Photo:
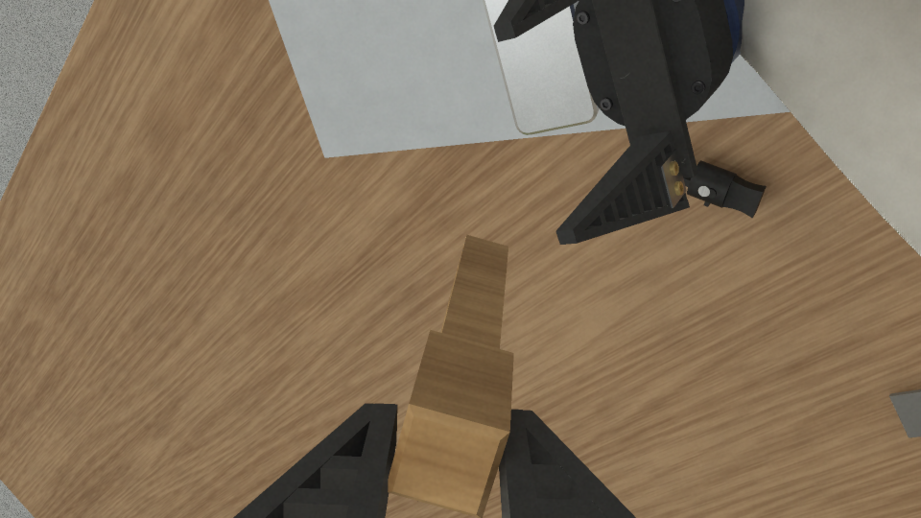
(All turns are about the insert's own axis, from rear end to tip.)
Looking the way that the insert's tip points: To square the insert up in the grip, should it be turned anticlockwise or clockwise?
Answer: Anticlockwise
